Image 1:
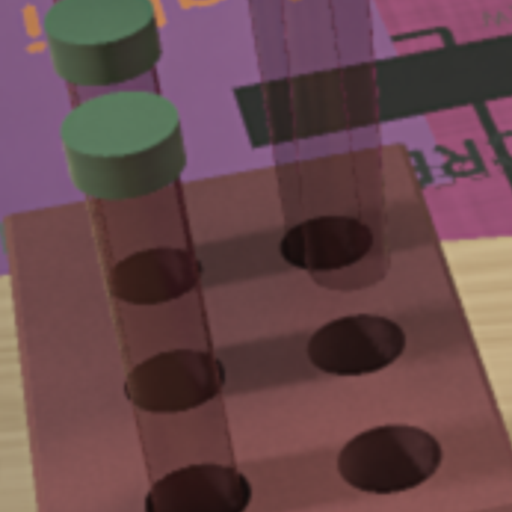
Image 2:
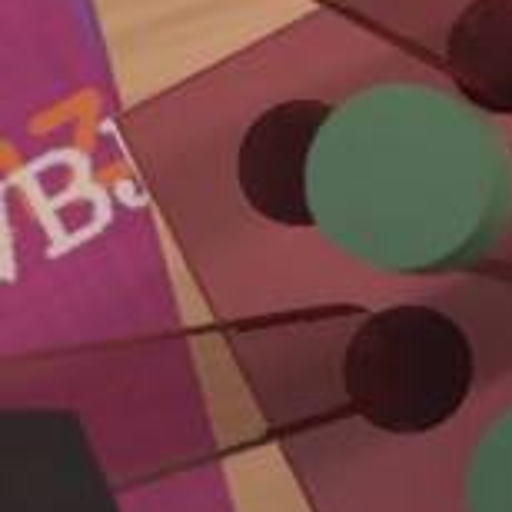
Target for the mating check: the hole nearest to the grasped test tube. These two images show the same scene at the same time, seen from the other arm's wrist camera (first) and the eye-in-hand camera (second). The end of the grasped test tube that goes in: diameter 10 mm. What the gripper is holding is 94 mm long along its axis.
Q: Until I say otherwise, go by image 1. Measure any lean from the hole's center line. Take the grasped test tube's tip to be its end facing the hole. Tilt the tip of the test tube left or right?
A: Right
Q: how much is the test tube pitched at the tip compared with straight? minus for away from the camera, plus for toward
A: +7°
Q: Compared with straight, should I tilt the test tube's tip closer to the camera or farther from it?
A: Farther from the camera.
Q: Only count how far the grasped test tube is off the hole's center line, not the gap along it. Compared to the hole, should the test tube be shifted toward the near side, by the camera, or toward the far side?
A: Toward the far side, 1 mm.
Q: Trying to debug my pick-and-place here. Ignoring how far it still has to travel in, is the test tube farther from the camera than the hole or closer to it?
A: Closer
